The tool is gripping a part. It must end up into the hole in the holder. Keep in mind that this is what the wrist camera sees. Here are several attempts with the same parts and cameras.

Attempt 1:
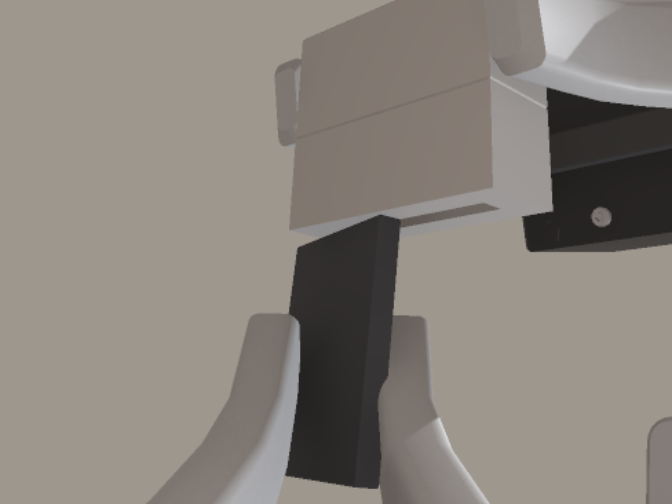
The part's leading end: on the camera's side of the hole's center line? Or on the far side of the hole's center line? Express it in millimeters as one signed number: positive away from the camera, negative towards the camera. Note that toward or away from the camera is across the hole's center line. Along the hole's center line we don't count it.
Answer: 8.3
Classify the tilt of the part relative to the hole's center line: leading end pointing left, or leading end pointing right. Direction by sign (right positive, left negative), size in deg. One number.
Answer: 4
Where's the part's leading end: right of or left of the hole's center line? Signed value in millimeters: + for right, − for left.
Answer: -10.5
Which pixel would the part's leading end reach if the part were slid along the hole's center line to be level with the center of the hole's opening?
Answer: (344, 231)

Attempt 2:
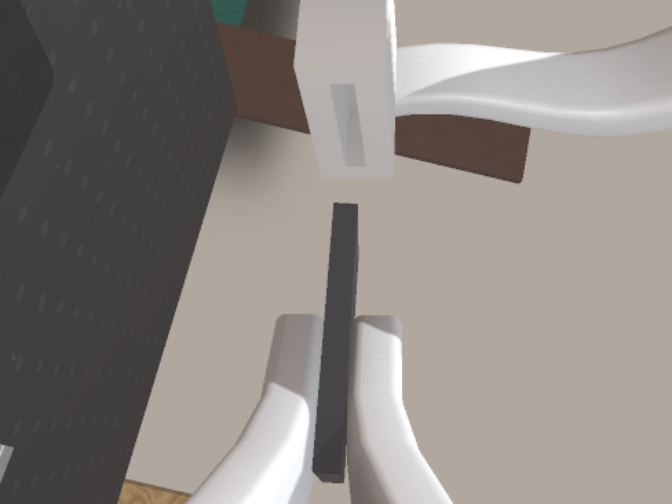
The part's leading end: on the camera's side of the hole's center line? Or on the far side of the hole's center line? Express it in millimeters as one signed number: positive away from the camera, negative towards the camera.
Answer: -4.5
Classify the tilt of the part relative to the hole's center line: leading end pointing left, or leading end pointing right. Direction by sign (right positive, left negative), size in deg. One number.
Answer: 1
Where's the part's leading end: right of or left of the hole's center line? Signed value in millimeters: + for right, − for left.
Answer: 0.6
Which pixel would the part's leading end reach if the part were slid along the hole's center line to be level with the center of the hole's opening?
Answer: (353, 116)

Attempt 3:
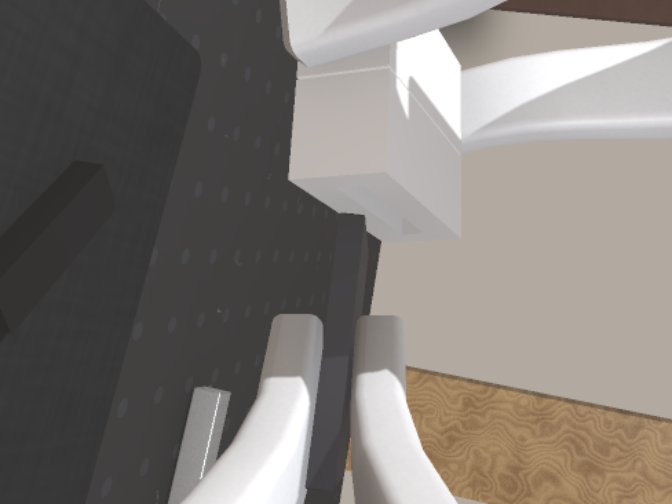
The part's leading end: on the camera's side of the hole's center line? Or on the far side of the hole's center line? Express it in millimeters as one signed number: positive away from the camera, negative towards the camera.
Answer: 1.7
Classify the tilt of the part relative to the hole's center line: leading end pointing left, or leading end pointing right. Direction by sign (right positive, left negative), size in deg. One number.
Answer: 4
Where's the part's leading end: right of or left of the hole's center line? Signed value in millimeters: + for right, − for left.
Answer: -4.5
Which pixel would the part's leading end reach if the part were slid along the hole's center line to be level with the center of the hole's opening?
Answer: (356, 214)

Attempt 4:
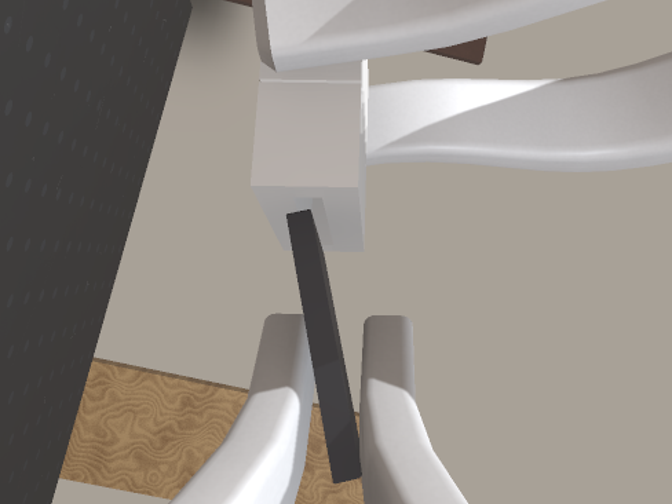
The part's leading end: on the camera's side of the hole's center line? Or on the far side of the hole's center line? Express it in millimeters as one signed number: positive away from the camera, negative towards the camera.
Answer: 2.4
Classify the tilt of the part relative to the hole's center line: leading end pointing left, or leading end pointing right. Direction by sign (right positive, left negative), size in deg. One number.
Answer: -13
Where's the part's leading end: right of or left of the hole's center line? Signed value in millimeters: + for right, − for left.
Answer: -1.3
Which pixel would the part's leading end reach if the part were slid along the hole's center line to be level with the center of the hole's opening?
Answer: (307, 227)

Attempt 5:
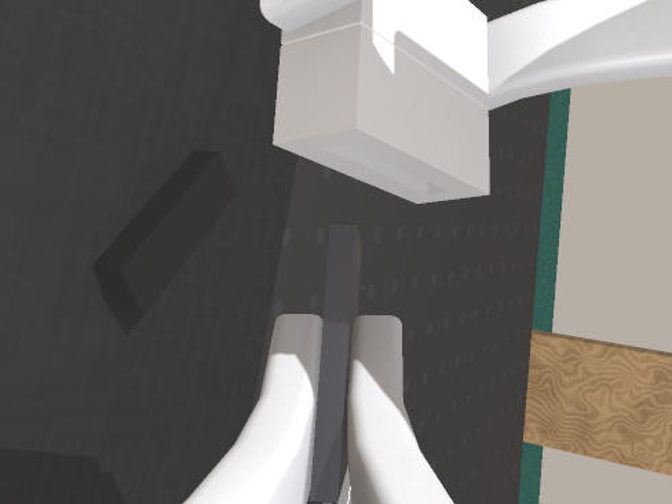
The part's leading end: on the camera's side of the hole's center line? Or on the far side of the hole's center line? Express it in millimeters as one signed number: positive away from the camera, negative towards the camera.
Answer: 3.8
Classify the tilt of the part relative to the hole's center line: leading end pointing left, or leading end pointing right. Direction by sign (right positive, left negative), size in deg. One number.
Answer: 1
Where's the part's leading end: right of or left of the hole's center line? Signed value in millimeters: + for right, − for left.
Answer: -6.5
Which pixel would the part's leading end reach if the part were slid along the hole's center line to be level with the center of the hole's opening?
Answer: (350, 176)

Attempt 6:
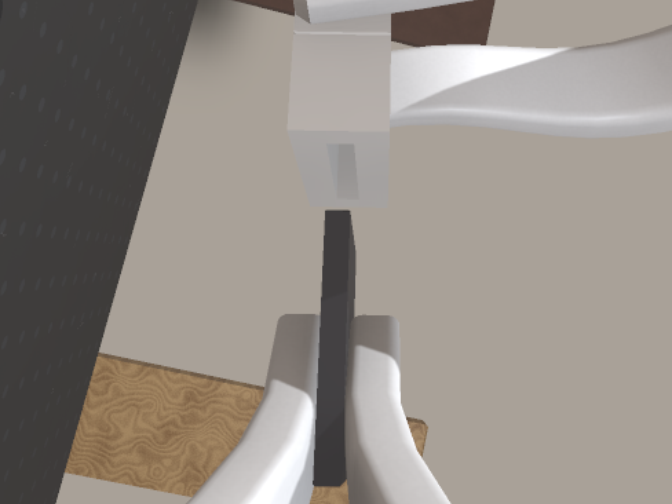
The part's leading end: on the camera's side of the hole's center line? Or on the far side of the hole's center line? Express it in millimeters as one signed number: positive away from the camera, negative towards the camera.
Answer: 0.0
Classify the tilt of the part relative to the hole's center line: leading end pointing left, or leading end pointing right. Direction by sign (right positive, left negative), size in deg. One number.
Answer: 0
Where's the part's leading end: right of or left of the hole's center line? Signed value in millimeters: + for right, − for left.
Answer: 0.0
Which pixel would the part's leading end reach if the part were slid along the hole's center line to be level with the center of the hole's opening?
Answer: (344, 174)

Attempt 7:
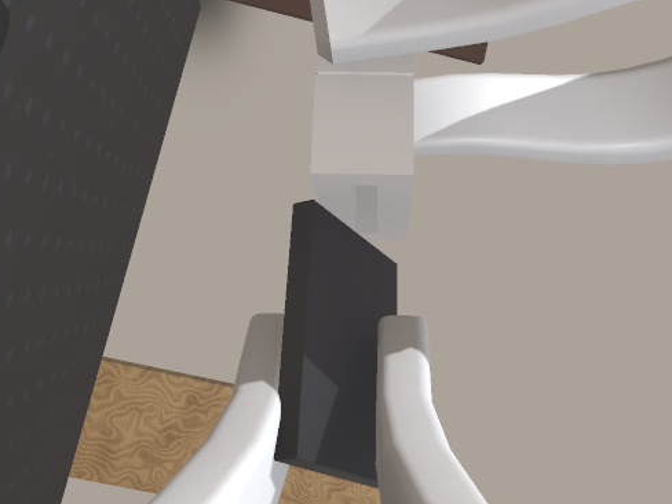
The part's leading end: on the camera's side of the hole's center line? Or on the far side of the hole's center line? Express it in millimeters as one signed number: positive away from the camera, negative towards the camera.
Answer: 1.6
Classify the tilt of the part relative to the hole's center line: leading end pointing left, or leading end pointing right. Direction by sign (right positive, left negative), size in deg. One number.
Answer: 0
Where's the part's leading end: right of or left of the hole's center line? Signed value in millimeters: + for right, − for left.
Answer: -2.4
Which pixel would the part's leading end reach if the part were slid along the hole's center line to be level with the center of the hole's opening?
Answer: (350, 213)

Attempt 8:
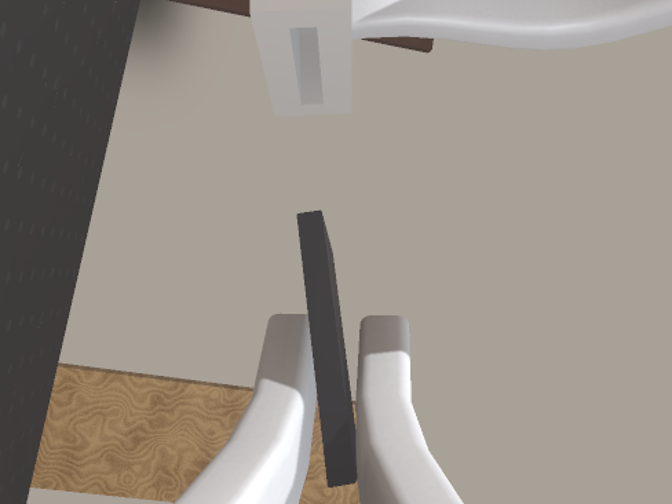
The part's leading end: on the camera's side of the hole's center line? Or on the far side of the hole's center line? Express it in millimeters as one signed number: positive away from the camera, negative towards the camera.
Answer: 5.5
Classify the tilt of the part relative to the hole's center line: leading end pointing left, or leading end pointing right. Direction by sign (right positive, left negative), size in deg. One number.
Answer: -5
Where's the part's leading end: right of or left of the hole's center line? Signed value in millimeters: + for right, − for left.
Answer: 0.6
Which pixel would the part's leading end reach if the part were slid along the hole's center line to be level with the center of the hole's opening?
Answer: (312, 83)
